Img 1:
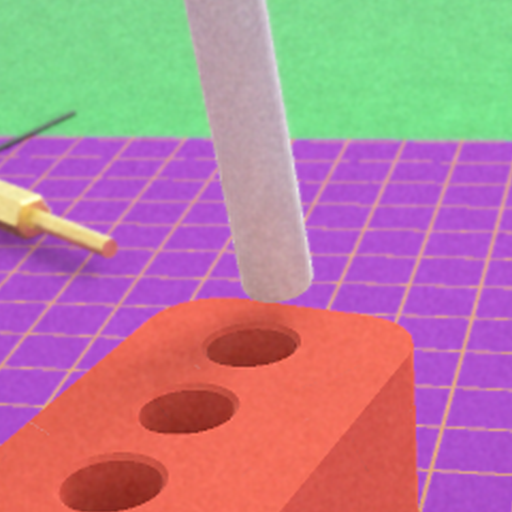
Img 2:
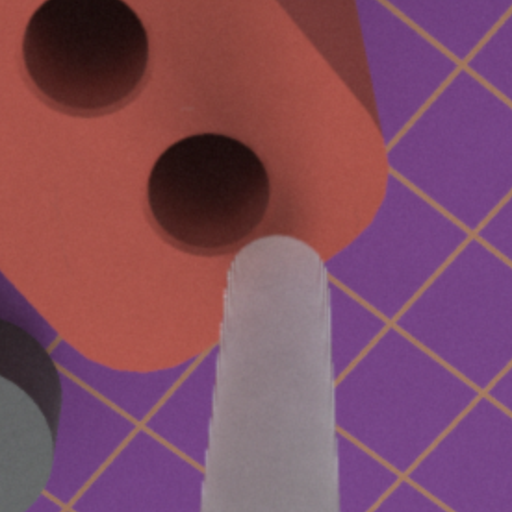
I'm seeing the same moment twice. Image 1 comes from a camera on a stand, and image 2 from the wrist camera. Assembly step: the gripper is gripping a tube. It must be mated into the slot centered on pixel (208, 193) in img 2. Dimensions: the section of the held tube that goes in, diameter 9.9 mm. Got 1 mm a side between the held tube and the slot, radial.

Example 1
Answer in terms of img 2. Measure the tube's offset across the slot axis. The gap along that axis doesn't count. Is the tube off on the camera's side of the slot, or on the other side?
the other side
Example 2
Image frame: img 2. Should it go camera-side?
Yes.
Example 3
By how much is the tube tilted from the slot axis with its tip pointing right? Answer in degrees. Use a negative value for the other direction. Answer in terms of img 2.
+2
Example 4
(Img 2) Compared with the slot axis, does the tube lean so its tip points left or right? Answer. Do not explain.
right
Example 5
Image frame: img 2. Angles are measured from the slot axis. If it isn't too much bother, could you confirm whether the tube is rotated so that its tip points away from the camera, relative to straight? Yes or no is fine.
Yes
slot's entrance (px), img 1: (250,344)
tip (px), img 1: (278,286)
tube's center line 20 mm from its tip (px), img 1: (253,153)
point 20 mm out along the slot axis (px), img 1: (239,203)
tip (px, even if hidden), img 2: (277,282)
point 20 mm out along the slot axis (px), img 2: (207,273)
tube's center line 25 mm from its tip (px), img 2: (275,361)
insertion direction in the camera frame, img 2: [-0.01, -0.40, 0.92]
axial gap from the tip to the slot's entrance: 4.0 mm
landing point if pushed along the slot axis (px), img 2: (276,266)
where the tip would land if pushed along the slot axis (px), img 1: (280,312)
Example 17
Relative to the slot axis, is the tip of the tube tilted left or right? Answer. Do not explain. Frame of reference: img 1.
right
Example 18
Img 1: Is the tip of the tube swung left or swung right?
It's swung right.
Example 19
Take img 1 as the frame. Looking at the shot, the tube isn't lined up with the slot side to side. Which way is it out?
Right
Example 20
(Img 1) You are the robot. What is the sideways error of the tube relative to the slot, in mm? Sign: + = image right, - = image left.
+4.3 mm
